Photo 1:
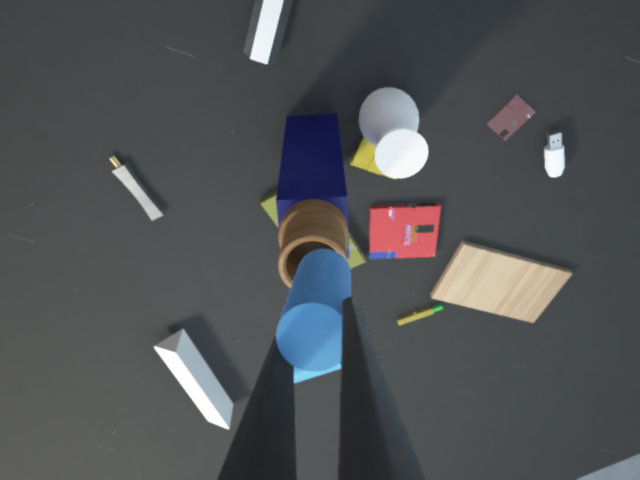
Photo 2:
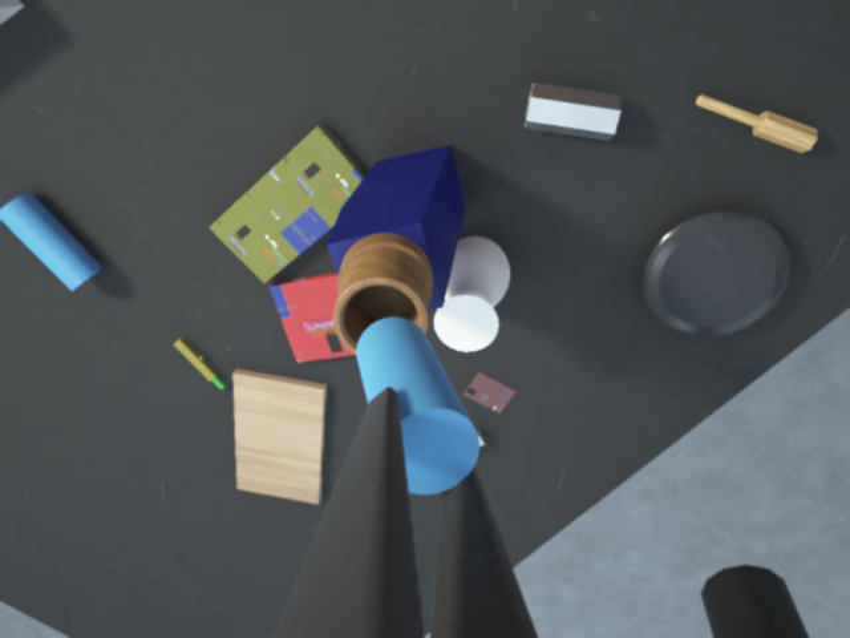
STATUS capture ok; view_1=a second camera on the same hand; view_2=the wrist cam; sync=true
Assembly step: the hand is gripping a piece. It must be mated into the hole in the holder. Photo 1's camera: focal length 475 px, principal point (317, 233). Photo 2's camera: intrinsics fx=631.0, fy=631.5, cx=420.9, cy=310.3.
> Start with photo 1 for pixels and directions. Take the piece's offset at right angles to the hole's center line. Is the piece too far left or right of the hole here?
right

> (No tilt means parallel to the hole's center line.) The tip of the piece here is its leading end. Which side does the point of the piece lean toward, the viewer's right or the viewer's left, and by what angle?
The viewer's right, 3.9°

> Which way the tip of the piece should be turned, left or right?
It should be turned to the left.

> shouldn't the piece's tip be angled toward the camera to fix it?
yes

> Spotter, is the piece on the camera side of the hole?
Yes

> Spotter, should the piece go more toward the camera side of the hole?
No
